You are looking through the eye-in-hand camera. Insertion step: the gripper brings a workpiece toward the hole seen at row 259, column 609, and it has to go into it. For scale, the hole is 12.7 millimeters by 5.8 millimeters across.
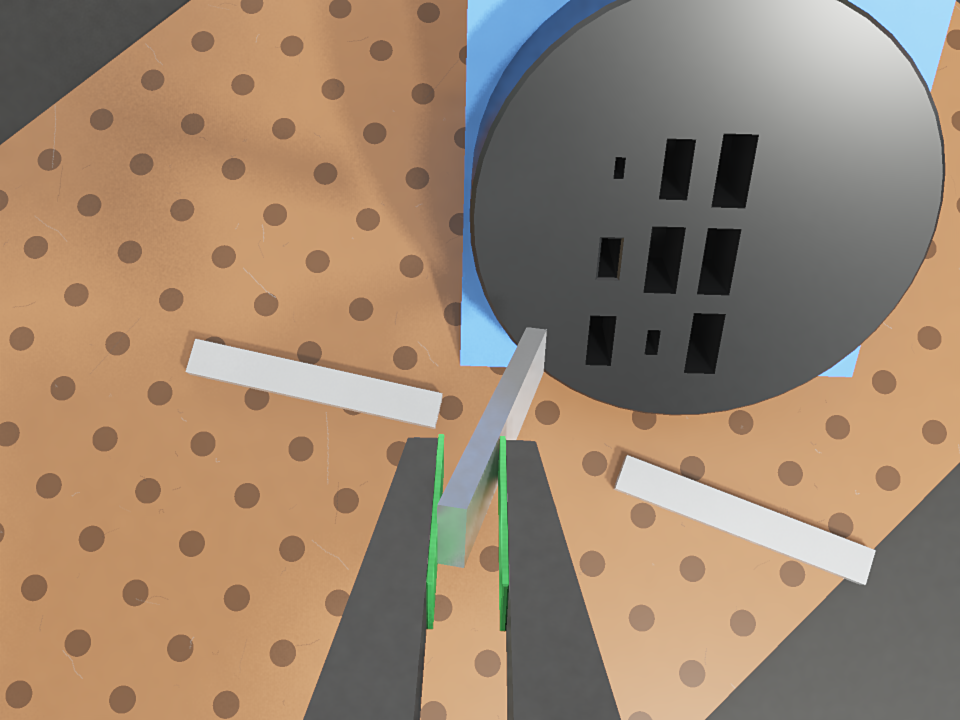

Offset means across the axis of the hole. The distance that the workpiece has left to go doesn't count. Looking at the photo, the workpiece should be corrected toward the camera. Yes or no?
Yes
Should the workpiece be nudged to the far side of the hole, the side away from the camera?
No
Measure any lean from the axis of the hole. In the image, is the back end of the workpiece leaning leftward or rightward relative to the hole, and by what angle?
Leftward, 10°
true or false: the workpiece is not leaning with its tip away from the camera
false
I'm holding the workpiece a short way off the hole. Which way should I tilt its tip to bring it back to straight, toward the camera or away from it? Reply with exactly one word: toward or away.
toward
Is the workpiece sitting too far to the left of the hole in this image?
Yes
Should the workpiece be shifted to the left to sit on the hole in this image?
No
